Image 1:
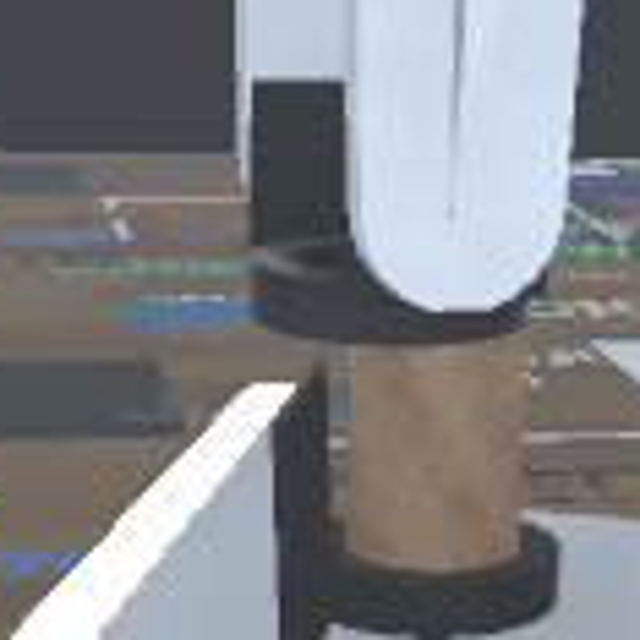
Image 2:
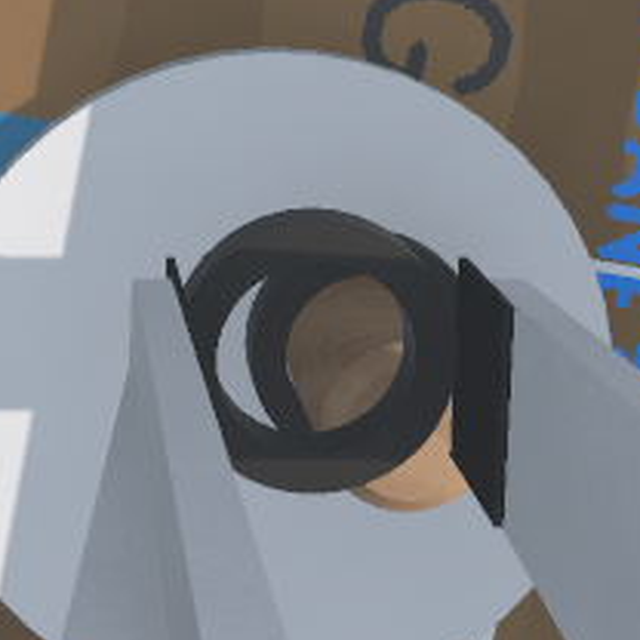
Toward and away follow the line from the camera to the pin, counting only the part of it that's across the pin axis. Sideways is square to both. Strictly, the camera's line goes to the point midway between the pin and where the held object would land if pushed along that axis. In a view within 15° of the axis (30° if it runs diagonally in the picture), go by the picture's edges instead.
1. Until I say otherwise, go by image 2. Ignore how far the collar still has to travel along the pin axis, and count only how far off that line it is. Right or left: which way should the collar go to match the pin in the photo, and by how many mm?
Right, 5.0 mm

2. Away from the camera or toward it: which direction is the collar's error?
Toward the camera.

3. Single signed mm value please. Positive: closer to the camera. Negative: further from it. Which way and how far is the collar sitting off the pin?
14.2

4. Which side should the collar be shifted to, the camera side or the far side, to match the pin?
The far side, 14.2 mm.
